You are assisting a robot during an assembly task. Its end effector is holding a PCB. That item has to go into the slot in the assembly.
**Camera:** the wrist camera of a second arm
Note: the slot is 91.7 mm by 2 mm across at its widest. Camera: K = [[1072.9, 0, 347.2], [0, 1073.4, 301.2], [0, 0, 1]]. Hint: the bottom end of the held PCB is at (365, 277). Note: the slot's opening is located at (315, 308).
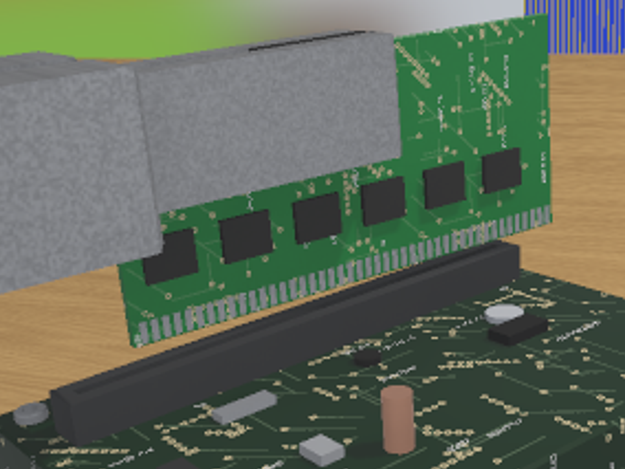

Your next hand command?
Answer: Turn the PCB 5° anticlockwise, as seen from its tail end. Move the PCB 0.9 cm to the left and 0.7 cm nearer to the camera. Then slide it straight in.
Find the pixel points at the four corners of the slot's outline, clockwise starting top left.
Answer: (84, 386), (486, 246), (493, 248), (90, 390)
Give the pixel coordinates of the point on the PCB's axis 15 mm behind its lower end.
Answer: (358, 197)
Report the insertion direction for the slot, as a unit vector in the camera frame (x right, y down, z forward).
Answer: [0.07, 0.93, 0.36]
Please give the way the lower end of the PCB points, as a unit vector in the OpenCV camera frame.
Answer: [0.08, 0.94, 0.34]
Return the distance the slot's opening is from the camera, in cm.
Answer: 18.9 cm
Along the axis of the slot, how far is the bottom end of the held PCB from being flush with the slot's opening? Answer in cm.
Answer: 0.3 cm
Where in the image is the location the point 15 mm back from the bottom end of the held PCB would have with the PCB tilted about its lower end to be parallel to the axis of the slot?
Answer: (360, 198)
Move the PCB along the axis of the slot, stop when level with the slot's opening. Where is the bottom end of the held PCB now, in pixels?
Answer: (366, 291)
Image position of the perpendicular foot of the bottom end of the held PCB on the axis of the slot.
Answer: (313, 295)
